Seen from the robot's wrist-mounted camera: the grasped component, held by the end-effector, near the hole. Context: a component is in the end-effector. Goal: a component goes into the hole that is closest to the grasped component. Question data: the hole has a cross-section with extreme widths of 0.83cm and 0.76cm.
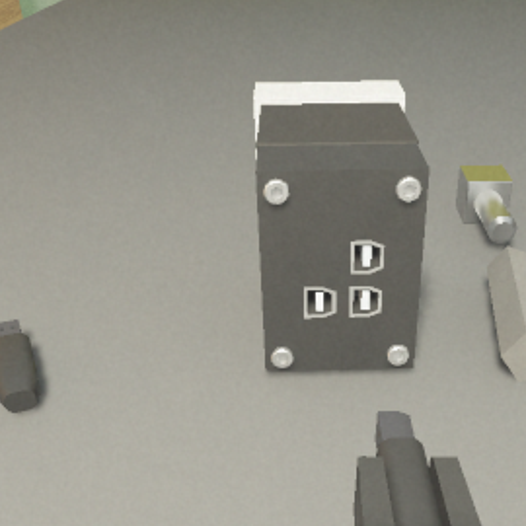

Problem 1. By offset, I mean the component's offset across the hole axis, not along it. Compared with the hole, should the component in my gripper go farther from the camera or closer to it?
It should go farther from the camera.

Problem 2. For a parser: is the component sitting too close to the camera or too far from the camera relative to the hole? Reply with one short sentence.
It is too close to the camera.
